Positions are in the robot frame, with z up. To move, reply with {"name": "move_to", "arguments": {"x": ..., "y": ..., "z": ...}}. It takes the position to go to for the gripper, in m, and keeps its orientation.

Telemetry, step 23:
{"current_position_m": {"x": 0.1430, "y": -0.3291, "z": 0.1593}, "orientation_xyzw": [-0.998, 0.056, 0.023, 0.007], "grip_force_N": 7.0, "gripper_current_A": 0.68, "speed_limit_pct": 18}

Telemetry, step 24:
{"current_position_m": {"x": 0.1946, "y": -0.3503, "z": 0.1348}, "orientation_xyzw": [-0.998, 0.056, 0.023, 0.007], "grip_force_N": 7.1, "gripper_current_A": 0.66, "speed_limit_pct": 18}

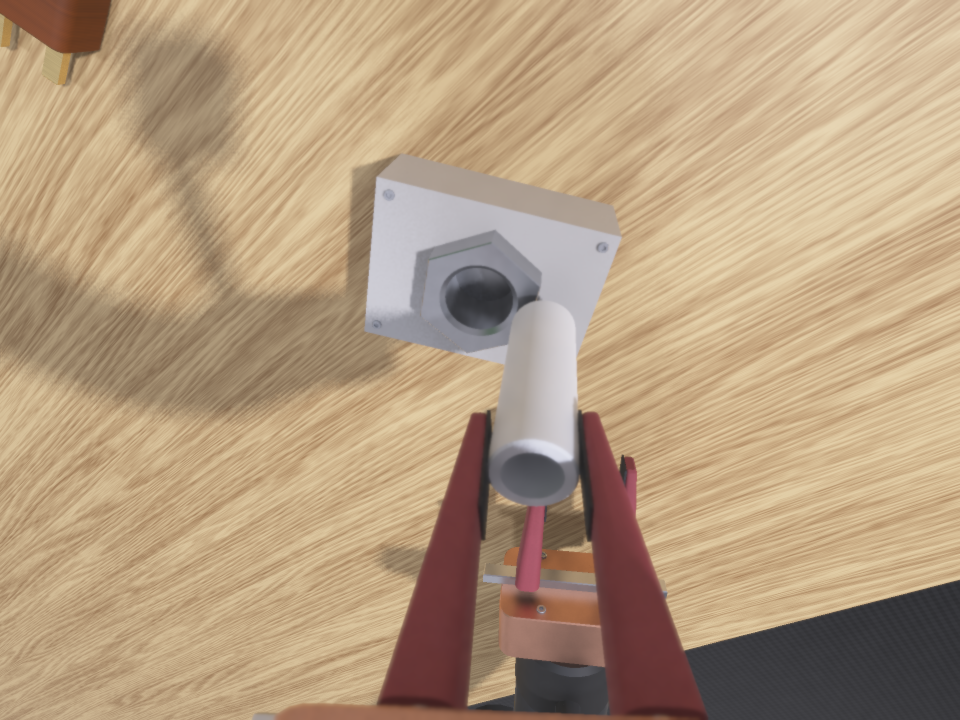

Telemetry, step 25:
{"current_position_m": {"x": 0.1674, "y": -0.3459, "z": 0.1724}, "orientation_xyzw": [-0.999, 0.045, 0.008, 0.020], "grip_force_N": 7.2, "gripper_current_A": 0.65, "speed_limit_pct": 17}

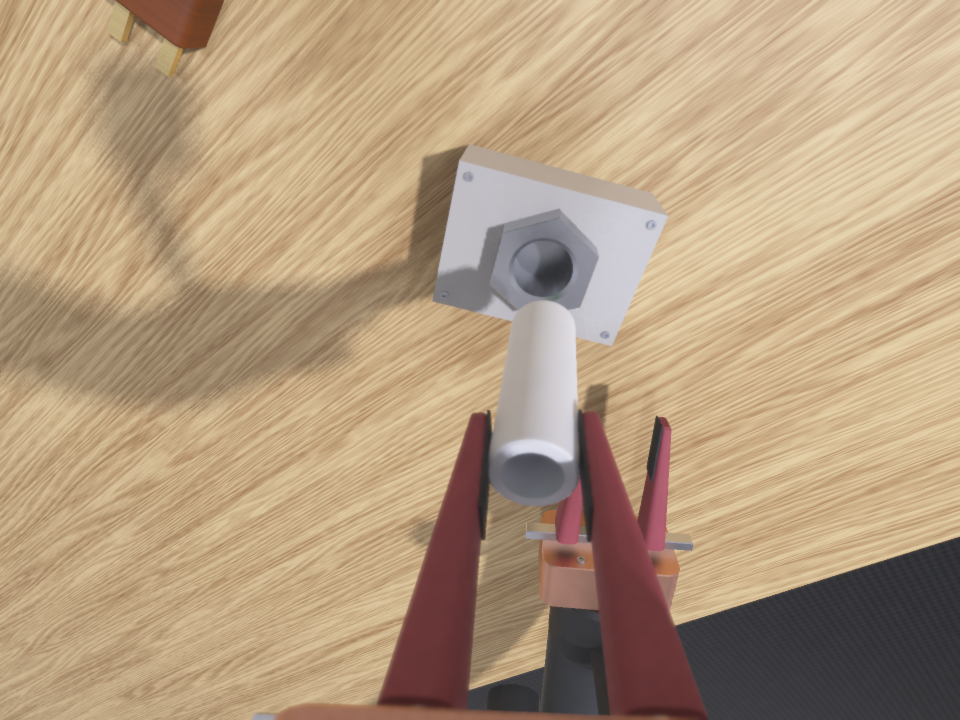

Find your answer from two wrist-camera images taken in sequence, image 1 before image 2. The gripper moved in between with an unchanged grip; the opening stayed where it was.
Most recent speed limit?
17%

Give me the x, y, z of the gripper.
{"x": 0.1674, "y": -0.3459, "z": 0.1724}

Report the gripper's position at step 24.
{"x": 0.1946, "y": -0.3503, "z": 0.1348}
